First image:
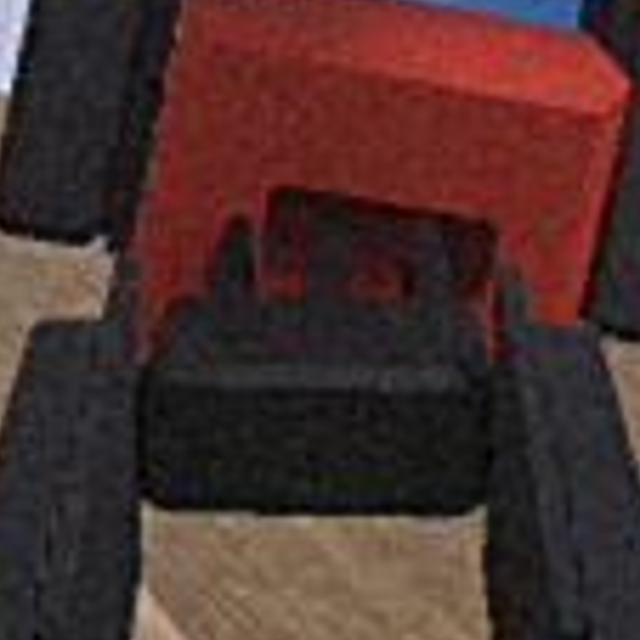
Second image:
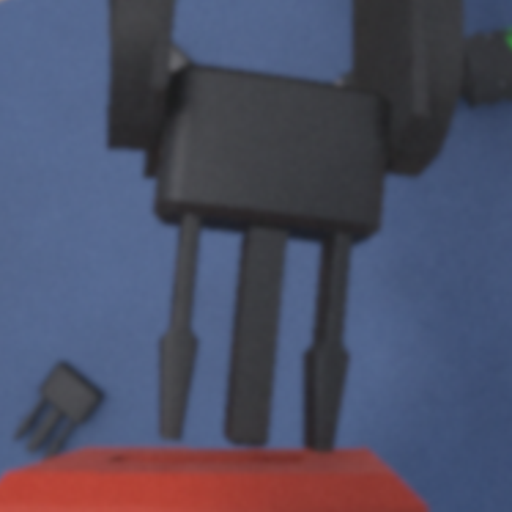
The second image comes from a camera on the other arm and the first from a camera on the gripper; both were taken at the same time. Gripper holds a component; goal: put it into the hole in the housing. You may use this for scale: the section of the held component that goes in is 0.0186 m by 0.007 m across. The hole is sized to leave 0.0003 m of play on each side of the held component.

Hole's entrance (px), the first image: [377, 246]
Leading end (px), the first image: [332, 260]
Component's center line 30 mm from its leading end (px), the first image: [316, 406]
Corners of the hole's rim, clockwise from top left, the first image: [271, 181], [501, 222], [481, 309], [252, 269]
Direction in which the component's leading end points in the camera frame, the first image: [0.00, -0.14, 0.99]
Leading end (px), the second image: [244, 444]
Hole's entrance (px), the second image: [207, 458]
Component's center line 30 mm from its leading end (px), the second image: [272, 148]
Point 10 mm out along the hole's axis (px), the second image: [207, 356]
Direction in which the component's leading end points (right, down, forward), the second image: [-0.09, 1.00, 0.04]
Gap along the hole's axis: 1.3 mm
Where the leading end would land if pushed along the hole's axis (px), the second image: [244, 457]
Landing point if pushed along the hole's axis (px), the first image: [331, 254]
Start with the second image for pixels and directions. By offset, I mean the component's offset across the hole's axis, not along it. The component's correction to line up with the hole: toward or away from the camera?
Toward
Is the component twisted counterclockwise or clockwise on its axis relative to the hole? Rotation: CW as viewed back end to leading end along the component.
Counterclockwise
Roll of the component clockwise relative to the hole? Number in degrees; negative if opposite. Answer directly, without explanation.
-11
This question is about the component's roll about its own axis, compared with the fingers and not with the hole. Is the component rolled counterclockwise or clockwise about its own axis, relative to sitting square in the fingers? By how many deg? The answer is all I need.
0°
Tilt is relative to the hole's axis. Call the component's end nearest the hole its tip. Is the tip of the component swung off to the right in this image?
No.
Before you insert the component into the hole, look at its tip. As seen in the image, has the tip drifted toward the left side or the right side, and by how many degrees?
The left side, 5 degrees
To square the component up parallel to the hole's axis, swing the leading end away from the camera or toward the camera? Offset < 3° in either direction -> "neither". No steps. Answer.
neither
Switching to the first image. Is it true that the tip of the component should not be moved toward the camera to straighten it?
No
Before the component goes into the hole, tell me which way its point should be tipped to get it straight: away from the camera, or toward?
Toward
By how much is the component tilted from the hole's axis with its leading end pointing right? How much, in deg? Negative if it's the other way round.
5
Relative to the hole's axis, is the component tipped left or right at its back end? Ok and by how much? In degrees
Left, 5°
